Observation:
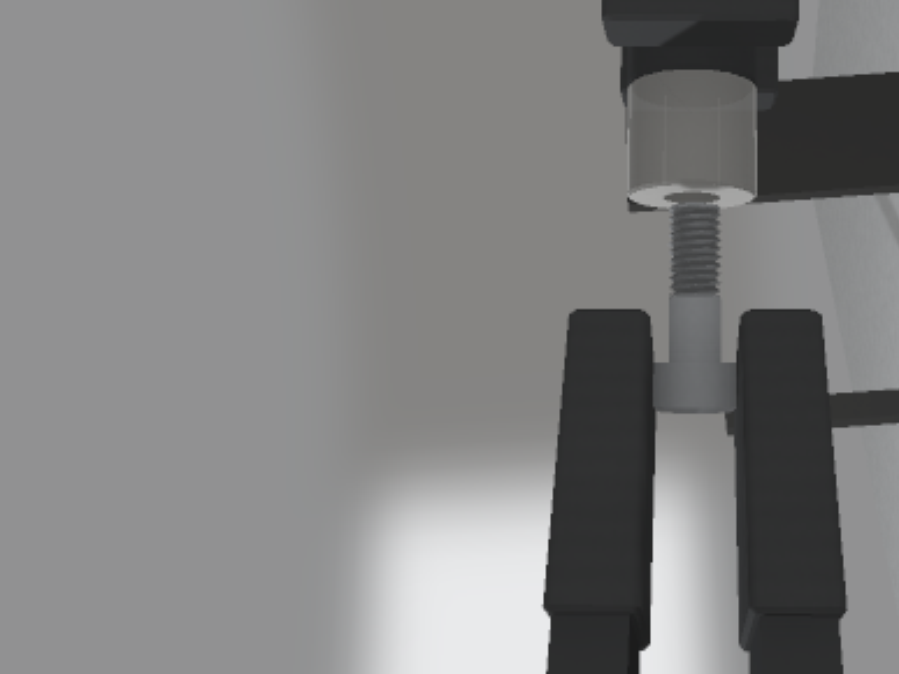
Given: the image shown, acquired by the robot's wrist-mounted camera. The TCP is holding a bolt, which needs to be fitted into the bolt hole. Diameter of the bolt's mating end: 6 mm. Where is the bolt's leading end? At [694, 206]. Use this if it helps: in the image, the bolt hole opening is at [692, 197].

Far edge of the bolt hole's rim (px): [692, 203]
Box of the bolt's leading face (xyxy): [669, 202, 720, 210]
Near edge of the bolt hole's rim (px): [692, 192]
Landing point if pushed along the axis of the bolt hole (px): [694, 187]
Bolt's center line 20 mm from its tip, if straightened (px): [694, 385]
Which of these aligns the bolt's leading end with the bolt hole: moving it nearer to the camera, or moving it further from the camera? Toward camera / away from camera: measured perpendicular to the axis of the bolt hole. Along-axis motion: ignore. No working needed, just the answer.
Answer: Further
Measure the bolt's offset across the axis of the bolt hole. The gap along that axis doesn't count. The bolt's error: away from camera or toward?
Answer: Toward the camera.
